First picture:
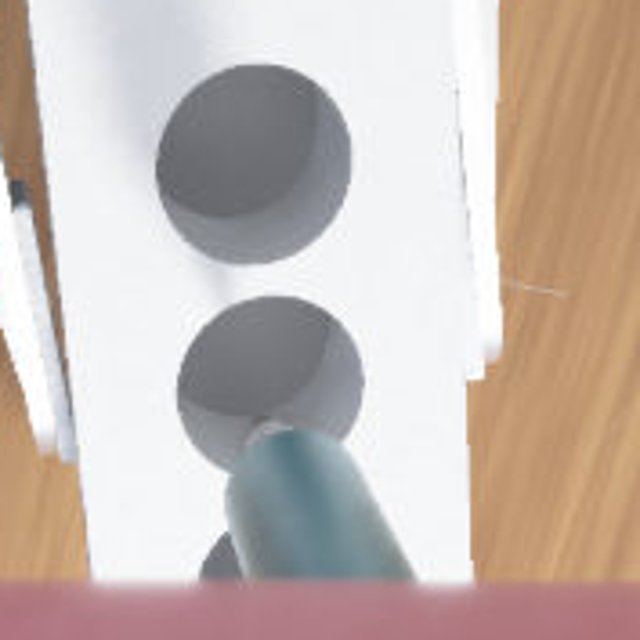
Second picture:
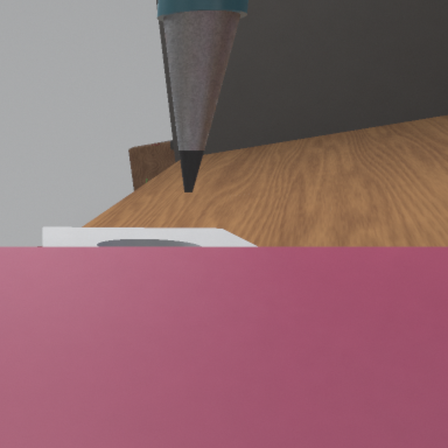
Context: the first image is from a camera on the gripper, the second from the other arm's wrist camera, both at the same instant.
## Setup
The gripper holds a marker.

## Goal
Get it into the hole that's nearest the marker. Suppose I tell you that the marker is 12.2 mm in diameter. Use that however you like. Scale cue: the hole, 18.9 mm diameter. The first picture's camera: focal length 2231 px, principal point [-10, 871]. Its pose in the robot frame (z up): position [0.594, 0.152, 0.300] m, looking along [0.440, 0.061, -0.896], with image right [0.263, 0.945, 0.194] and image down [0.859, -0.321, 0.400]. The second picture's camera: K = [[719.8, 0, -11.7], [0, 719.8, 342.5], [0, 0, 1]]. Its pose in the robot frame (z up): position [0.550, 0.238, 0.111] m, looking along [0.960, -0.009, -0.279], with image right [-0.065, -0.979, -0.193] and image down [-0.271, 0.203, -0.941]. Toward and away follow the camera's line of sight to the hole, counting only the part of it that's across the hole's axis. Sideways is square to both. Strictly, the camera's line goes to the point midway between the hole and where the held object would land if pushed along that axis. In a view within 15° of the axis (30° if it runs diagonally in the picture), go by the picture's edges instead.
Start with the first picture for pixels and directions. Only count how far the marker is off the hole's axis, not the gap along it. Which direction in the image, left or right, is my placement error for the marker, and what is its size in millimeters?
Left, 2 mm
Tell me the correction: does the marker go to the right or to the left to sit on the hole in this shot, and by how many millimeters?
To the right, 2 millimeters
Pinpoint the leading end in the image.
[261, 421]
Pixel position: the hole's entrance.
[270, 389]
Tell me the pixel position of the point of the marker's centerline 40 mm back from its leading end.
[319, 559]
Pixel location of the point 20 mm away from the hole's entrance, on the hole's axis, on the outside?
[296, 446]
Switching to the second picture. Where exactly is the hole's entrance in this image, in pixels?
[168, 265]
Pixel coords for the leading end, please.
[188, 192]
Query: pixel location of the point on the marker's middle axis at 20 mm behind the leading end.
[199, 48]
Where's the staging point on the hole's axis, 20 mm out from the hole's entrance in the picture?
[177, 130]
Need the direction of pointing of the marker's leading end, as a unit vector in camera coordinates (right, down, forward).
[0.00, 0.96, 0.27]
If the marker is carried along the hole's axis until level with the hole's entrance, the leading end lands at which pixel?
[183, 266]
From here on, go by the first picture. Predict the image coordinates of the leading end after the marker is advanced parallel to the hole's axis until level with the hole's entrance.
[248, 391]
